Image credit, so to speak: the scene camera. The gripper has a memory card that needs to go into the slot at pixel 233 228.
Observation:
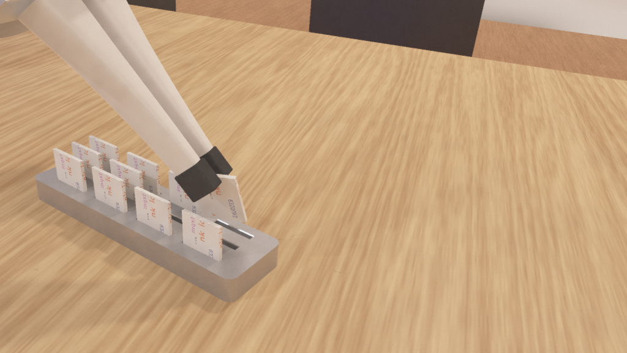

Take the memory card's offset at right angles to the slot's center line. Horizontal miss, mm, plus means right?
-4.3 mm
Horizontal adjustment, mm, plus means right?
4.3 mm
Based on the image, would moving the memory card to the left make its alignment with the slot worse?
Yes
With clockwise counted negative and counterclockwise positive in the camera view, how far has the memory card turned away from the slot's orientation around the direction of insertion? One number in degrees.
+19°
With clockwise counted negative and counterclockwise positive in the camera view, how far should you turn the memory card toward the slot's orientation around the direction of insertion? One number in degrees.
-19°
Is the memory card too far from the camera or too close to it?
Too close to the camera, by 4.0 mm.
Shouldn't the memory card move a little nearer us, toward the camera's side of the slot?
No
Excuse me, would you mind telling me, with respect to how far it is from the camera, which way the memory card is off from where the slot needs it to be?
Too near the camera
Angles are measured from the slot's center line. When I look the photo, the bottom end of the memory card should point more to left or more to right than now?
left
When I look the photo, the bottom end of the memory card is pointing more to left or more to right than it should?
right
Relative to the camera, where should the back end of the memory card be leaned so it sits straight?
Away from the camera
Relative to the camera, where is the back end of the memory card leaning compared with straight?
Toward the camera
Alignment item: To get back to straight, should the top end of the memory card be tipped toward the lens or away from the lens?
The top end should be tipped 15° away from the lens.
